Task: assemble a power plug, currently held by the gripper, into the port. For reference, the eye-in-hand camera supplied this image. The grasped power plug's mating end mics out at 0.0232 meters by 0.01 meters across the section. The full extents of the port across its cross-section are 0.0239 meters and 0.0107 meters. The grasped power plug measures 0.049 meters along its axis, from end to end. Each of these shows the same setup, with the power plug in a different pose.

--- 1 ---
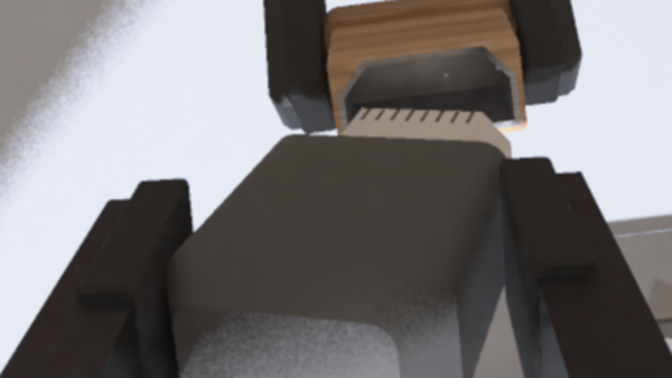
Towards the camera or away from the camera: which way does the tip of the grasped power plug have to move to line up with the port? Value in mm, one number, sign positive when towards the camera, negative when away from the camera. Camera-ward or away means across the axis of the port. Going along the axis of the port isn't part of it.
2.3

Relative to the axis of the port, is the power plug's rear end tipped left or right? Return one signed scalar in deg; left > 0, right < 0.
17

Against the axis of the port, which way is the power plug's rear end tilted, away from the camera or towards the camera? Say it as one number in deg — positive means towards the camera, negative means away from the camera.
0

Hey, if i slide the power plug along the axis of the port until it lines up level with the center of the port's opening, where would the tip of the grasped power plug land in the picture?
(420, 111)

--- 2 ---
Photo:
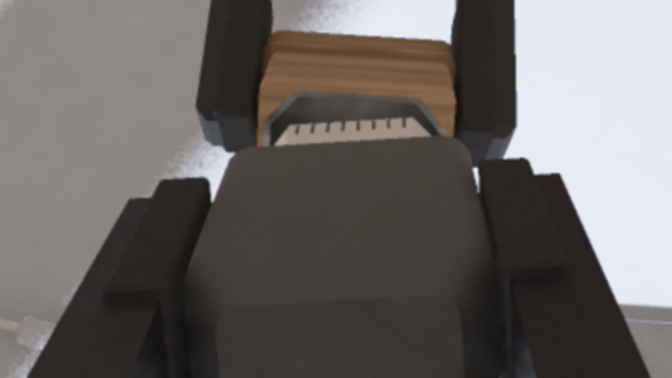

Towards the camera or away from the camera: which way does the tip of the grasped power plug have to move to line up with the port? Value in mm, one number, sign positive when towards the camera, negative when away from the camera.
0.1

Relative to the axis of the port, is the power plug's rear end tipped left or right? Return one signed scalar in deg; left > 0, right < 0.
0

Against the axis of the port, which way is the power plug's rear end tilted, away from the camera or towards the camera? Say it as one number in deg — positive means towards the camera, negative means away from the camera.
0

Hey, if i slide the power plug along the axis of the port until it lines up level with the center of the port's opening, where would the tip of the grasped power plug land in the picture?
(355, 137)

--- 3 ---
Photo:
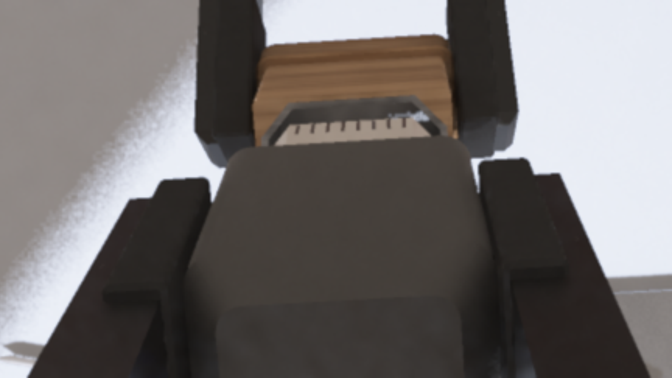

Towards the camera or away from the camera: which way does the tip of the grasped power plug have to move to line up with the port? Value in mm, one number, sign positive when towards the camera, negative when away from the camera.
0.0

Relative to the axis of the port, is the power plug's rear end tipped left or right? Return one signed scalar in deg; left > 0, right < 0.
0

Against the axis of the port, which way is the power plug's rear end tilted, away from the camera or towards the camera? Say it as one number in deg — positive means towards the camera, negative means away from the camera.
0

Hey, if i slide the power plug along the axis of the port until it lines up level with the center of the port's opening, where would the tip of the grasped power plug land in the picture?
(354, 142)

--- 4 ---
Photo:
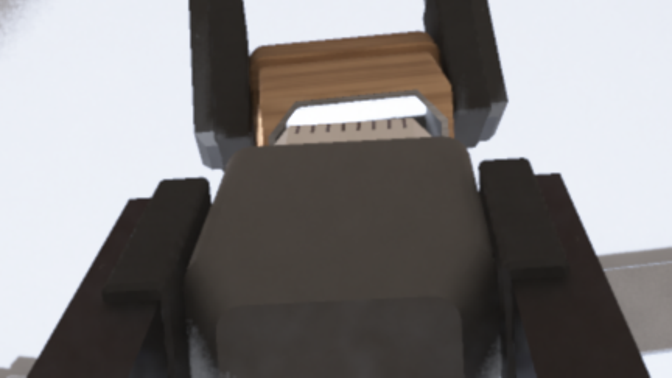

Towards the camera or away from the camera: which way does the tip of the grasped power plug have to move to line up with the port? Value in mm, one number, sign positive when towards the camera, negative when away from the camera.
-1.4

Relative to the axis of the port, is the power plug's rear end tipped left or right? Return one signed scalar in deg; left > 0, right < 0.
7

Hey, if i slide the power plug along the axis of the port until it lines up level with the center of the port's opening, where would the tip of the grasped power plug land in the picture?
(347, 131)
